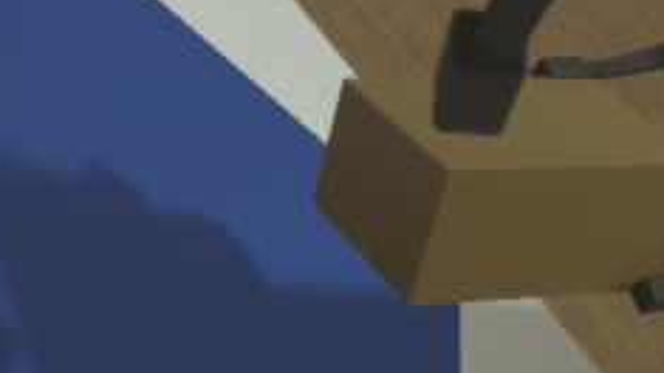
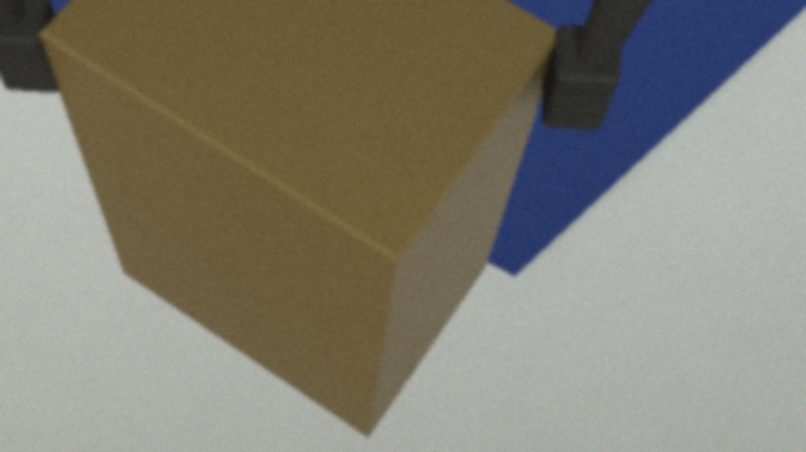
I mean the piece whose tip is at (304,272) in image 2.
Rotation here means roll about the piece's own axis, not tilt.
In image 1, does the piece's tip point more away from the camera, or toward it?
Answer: Toward

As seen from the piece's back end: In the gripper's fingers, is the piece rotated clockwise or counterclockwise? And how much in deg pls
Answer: Clockwise, 30°
